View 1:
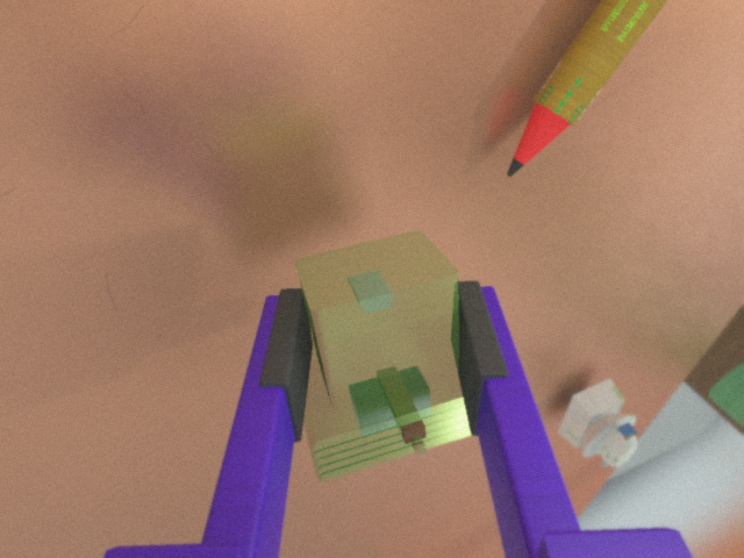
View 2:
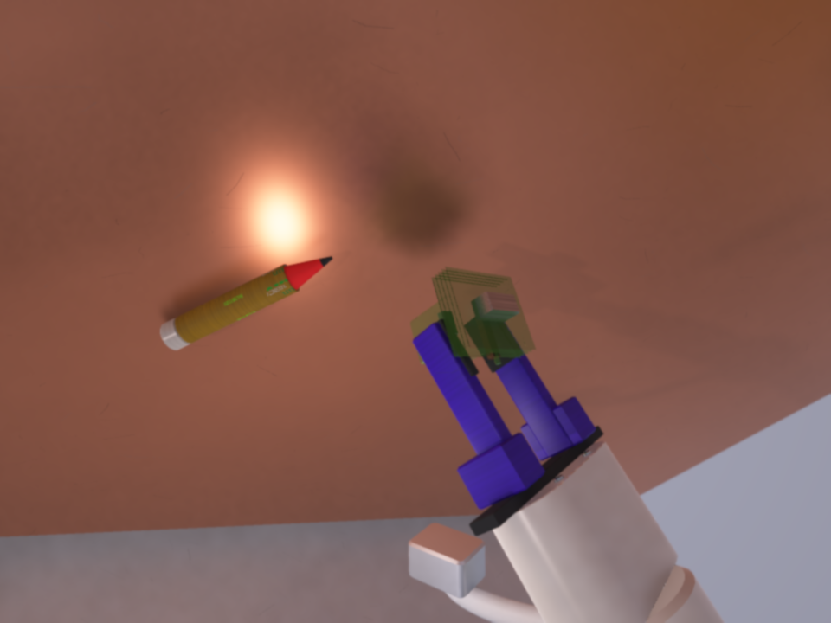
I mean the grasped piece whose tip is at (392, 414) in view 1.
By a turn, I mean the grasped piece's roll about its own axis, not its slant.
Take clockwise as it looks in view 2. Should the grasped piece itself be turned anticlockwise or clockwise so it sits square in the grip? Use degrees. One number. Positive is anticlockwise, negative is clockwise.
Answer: +15

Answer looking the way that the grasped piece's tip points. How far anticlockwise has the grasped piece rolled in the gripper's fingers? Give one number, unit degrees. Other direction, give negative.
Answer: +15

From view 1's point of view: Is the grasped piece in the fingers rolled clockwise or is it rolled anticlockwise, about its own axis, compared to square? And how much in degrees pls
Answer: 15° anticlockwise
